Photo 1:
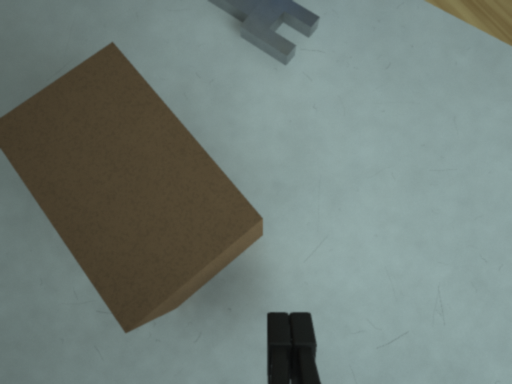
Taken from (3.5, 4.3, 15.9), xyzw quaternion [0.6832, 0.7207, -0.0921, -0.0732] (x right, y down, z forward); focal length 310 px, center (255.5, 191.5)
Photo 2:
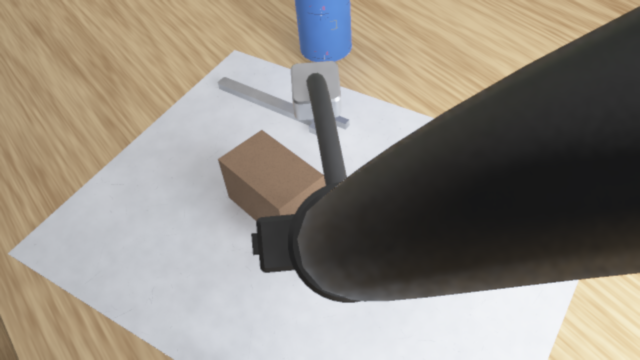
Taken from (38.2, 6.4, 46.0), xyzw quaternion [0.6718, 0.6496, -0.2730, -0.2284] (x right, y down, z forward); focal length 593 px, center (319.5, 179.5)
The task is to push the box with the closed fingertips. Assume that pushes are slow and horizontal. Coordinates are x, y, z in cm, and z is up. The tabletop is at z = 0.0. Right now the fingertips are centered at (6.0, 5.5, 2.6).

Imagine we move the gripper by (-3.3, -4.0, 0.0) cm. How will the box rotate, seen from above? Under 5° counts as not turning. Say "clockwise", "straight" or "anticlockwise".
straight

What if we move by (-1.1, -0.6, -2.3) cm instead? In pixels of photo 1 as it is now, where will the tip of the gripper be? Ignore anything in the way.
(271, 297)

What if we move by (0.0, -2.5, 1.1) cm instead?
(221, 334)
